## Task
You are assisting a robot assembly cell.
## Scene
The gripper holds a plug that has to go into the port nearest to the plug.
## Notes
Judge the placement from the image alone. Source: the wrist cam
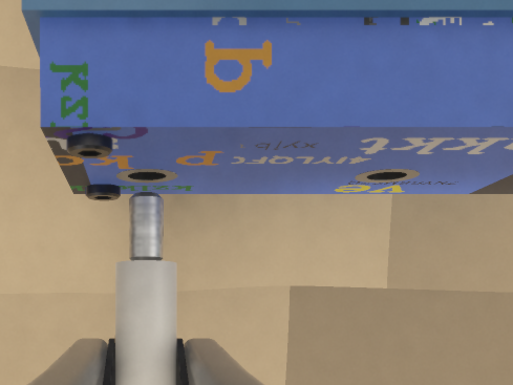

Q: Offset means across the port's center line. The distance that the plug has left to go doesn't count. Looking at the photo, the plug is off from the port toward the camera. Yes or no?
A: No
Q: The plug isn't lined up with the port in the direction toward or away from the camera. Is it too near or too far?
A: Too far
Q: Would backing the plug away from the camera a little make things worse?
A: Yes
